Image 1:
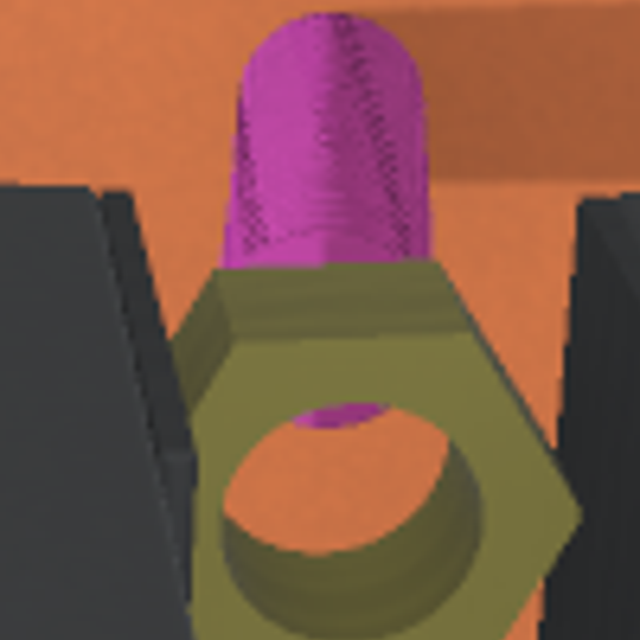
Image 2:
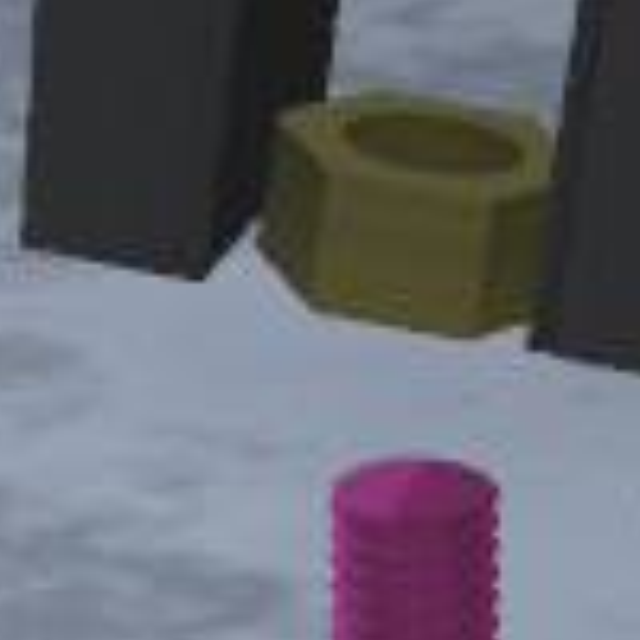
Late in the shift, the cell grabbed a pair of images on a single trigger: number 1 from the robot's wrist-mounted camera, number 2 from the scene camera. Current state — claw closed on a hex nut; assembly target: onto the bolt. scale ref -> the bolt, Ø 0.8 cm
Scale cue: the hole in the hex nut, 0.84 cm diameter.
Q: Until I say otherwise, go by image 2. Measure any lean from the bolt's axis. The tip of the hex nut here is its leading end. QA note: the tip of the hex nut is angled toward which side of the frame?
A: Left

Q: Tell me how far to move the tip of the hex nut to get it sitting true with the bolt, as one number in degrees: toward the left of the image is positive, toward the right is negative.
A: -8°
